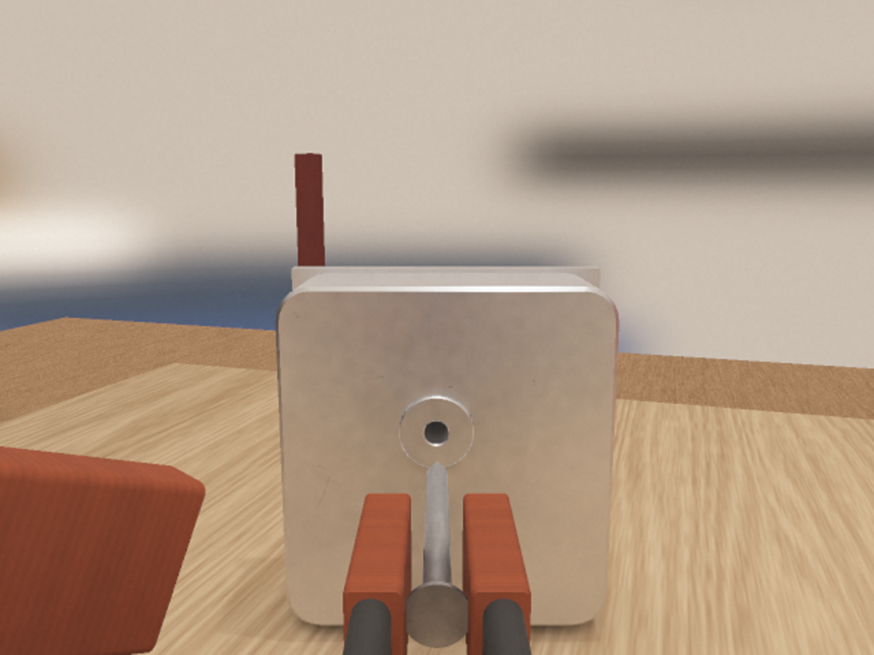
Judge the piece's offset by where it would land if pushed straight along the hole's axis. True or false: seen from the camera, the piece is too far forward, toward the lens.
True
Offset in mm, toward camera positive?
0.8 mm
